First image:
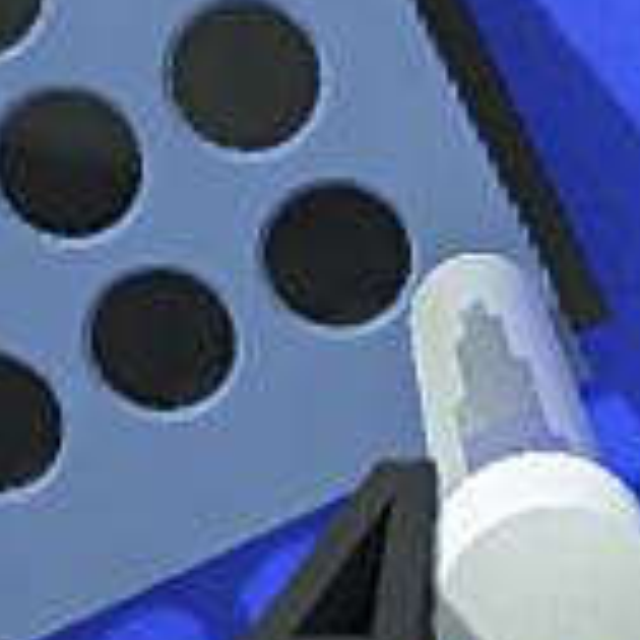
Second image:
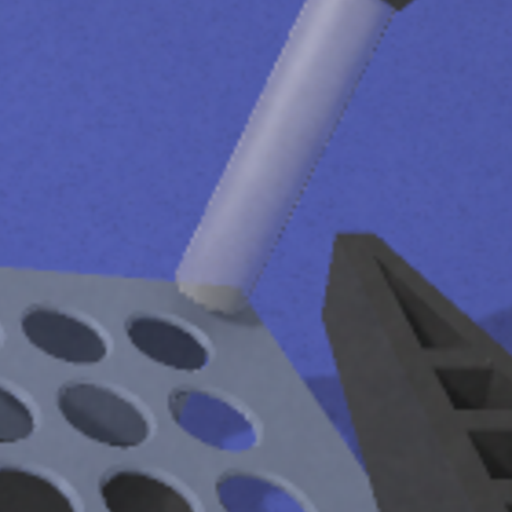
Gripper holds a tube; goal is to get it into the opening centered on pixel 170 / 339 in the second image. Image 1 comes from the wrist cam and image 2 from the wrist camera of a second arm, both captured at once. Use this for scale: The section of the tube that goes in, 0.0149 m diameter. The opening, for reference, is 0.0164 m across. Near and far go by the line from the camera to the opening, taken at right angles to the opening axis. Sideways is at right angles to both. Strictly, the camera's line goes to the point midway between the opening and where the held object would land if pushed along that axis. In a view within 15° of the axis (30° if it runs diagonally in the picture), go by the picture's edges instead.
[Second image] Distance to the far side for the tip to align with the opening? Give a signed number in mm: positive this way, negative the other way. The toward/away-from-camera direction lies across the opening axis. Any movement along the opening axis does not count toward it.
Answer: -16.2

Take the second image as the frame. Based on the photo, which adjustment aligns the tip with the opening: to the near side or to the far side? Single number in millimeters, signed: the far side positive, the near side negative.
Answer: -16.2

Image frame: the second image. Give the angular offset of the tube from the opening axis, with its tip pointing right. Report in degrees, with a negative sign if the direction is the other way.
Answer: -2

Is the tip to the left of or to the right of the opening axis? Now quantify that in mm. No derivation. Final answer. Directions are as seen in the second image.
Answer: right, 3.0 mm

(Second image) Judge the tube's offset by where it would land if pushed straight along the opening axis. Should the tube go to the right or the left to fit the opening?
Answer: It should go to the left.

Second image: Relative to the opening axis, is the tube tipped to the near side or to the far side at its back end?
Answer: far side
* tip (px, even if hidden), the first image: (477, 317)
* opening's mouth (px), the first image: (337, 258)
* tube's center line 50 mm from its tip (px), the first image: (513, 457)
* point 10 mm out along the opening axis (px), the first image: (331, 276)
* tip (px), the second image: (208, 294)
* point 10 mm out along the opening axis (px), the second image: (189, 297)
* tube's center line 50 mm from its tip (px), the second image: (319, 69)
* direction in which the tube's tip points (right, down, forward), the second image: [-0.33, 0.83, 0.44]
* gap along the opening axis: 3.4 mm
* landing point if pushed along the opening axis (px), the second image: (202, 307)
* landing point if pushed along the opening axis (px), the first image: (477, 311)

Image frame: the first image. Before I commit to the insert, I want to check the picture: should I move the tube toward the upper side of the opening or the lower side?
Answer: Move it toward the upper side in the picture.

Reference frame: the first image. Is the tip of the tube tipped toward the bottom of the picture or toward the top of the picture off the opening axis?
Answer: up

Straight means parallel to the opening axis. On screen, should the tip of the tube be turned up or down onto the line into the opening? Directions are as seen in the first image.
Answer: down

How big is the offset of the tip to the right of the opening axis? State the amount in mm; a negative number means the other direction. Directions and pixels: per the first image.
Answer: 15.4

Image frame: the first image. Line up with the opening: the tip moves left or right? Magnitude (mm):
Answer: left, 15.4 mm
